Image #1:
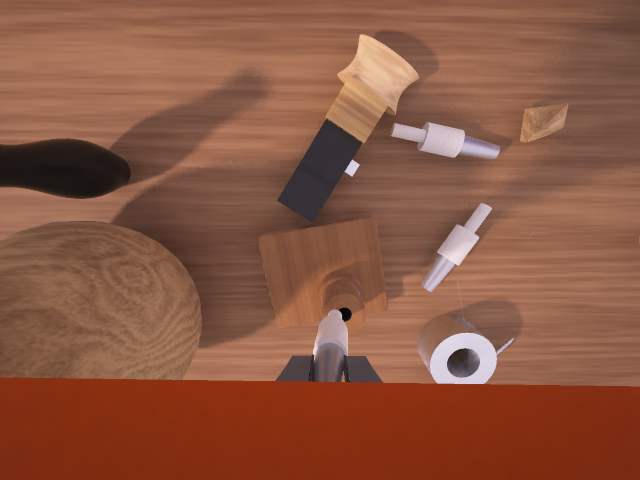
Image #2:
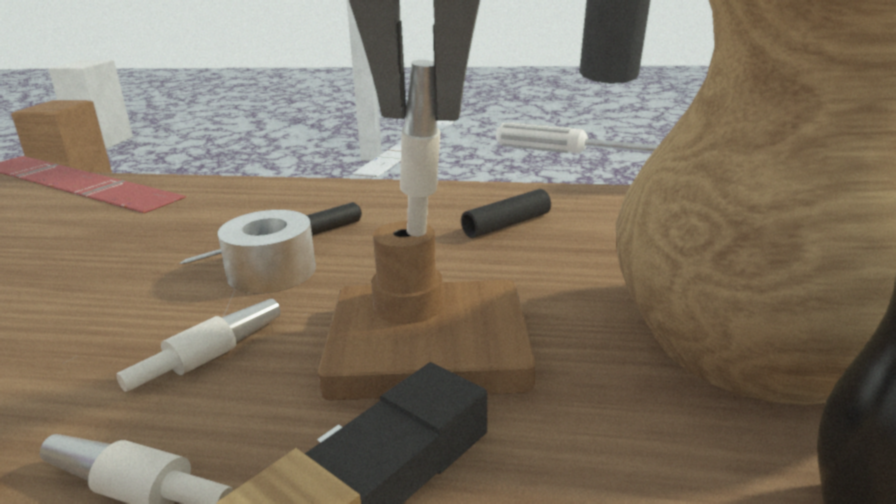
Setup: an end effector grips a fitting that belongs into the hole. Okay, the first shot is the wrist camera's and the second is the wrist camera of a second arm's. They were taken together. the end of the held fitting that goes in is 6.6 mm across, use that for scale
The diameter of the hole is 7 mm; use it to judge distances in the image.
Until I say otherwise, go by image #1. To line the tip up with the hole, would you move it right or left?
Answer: right
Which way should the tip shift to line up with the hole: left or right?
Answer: right
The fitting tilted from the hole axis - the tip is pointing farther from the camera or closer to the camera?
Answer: farther
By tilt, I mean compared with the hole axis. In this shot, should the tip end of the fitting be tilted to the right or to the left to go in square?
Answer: It should be tilted to the left.
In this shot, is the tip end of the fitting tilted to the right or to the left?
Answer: It's tilted to the right.
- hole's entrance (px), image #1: (344, 314)
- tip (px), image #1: (334, 315)
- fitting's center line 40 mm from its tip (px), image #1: (329, 363)
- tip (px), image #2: (416, 231)
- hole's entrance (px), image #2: (403, 233)
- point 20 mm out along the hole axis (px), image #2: (400, 177)
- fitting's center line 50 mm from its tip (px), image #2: (422, 87)
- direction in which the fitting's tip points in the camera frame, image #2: [-0.06, 0.86, 0.51]
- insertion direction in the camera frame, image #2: [0.03, 0.91, 0.42]
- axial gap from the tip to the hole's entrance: 0.5 mm
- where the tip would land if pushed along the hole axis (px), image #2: (416, 233)
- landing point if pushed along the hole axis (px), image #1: (334, 315)
